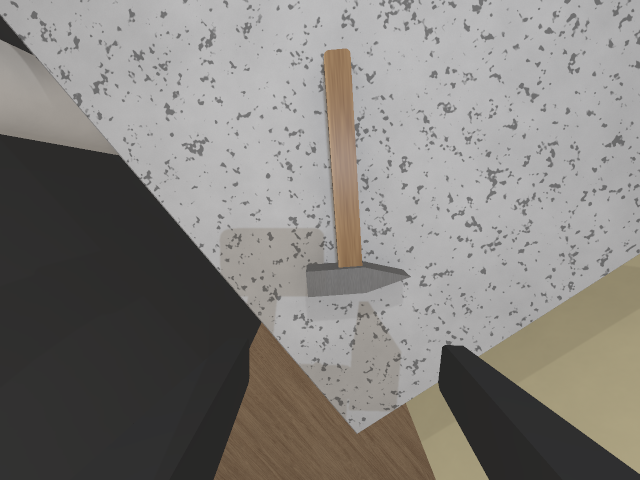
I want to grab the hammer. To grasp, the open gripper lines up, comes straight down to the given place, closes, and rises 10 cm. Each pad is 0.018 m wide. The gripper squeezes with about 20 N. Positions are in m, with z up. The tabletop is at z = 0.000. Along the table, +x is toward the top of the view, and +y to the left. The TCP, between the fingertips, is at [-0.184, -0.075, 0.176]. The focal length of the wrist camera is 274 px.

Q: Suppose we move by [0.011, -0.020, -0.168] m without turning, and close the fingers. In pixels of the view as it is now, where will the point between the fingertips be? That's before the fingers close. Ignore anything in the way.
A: [351, 245]

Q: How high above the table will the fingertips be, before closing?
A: 0.008 m

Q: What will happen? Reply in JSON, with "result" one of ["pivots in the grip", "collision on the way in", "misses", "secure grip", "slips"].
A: {"result": "secure grip"}

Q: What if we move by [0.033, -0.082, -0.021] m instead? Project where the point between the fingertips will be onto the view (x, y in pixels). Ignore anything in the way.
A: [538, 261]

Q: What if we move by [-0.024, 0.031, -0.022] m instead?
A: [273, 378]

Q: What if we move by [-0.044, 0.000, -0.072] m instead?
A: [334, 355]

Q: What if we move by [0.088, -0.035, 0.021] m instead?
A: [506, 75]
